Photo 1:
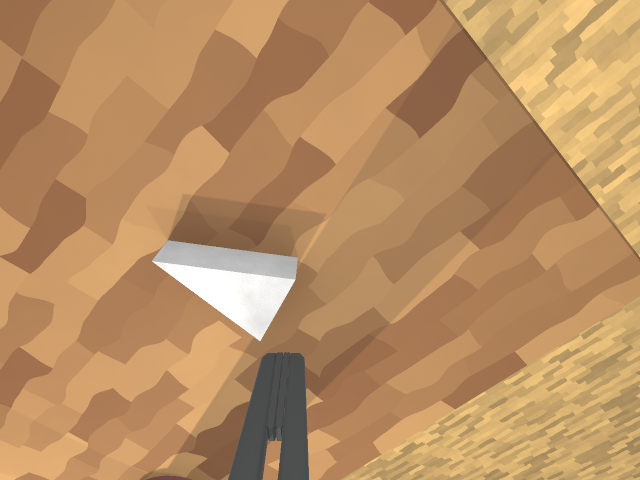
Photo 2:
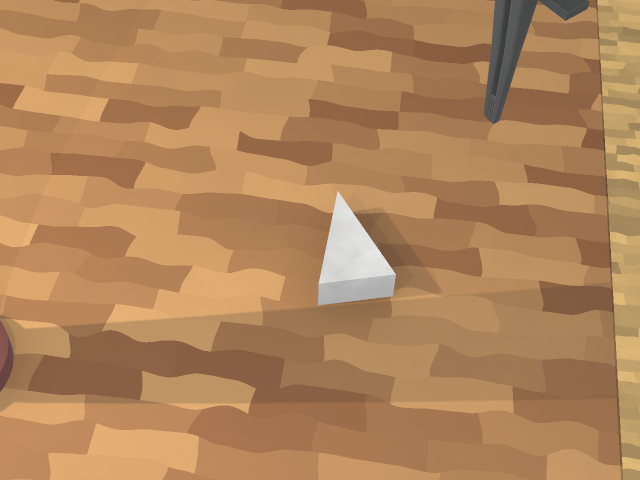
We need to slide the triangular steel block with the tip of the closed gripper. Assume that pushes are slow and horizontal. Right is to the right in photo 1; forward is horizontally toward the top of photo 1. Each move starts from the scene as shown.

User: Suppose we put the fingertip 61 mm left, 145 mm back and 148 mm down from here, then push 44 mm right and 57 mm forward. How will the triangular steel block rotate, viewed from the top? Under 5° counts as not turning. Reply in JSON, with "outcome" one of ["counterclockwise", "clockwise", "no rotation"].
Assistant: {"outcome": "counterclockwise"}

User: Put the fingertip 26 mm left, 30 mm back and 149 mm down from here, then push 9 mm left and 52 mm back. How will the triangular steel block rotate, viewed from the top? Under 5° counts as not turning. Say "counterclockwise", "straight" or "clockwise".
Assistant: clockwise

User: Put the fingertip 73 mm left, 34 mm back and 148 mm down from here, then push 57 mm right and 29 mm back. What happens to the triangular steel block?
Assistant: It slides, and turns clockwise by about 10° (seen from above).
